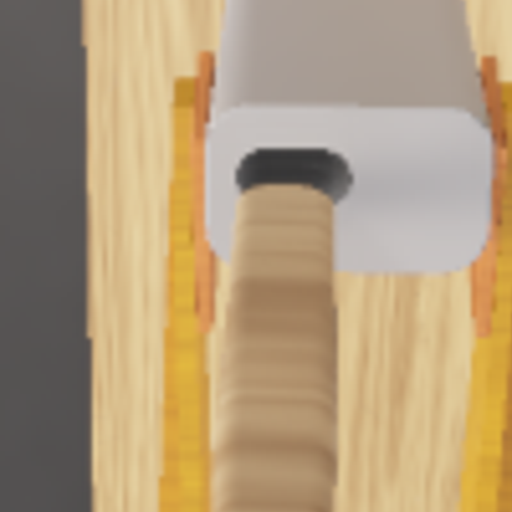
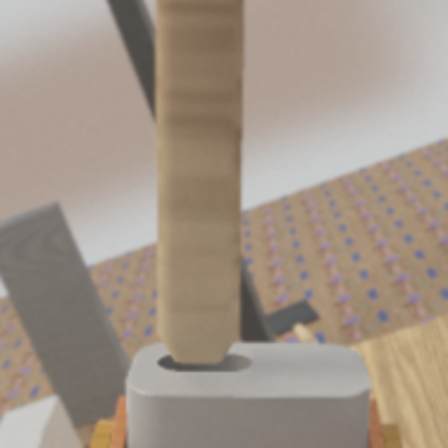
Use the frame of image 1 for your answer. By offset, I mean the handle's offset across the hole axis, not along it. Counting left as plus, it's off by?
1 mm
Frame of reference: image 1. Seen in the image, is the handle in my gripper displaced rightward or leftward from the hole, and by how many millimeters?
Leftward, 1 mm
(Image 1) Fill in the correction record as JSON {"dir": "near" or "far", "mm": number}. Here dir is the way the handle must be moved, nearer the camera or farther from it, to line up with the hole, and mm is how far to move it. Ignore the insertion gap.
{"dir": "near", "mm": 2}
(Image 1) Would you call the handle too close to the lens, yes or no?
No
